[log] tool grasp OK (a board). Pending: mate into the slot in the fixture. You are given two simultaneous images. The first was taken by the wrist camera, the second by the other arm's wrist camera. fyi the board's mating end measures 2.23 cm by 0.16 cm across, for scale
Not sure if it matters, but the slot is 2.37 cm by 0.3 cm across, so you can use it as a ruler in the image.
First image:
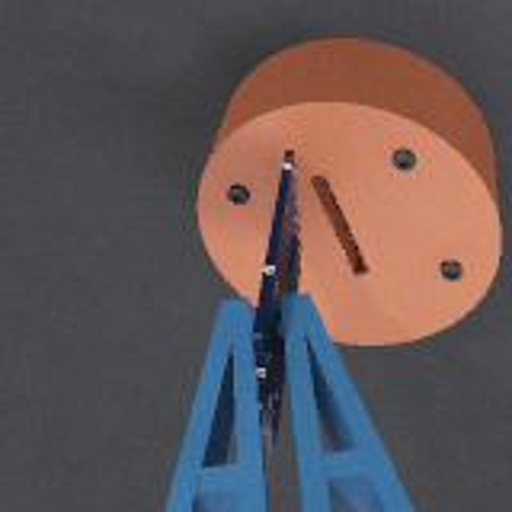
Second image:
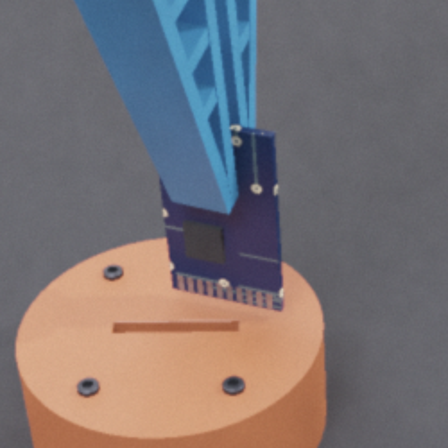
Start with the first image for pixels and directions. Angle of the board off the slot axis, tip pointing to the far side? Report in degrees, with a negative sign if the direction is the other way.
+1

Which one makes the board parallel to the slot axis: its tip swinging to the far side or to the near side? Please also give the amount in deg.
Near side, 1°

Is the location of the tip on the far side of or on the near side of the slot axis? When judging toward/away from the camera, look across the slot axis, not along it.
Near side

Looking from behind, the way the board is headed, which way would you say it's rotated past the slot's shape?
Clockwise.

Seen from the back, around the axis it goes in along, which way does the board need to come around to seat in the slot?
Counterclockwise

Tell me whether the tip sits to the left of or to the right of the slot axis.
Left

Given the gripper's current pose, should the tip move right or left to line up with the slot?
Right

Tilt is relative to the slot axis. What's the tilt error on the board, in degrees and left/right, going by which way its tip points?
3° left
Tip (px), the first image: x=293, y=200
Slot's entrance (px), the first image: x=339, y=226
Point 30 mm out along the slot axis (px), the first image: x=319, y=366
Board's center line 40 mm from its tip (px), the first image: x=263, y=395
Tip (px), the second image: x=227, y=298
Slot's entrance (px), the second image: x=175, y=326
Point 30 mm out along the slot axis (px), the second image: x=161, y=194
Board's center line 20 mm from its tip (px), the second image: x=220, y=215
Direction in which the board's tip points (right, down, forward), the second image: [0.06, 0.82, 0.57]
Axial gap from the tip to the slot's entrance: 2.4 mm
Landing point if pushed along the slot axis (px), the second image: x=228, y=308
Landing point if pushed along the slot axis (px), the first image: x=295, y=191

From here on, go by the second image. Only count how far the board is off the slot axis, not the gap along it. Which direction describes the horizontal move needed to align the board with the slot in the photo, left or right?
Left
